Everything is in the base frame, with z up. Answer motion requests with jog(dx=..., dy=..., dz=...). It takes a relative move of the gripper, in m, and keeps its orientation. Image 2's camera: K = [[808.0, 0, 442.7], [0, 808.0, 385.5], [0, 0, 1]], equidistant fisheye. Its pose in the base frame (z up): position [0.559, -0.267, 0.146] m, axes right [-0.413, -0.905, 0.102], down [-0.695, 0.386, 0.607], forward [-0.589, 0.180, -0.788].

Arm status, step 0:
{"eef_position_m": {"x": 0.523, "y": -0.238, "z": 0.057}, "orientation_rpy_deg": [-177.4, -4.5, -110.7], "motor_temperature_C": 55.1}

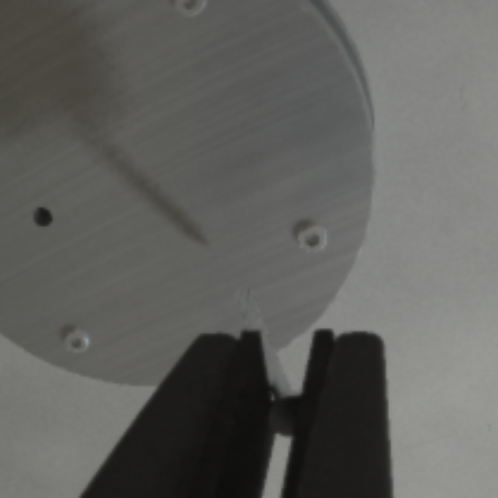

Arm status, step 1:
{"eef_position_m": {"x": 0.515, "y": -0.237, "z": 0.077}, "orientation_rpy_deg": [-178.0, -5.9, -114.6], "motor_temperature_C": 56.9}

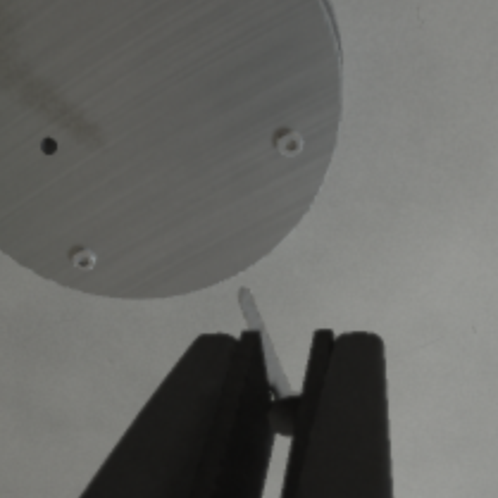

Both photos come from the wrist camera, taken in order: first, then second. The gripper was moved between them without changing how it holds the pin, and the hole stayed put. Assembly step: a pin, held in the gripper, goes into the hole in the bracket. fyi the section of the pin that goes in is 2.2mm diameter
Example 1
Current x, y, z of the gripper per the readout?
{"x": 0.515, "y": -0.237, "z": 0.077}
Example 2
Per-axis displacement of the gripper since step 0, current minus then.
{"x": -0.008, "y": 0.001, "z": 0.020}
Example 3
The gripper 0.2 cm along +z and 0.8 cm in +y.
jog(dx=0.000, dy=0.008, dz=0.002)
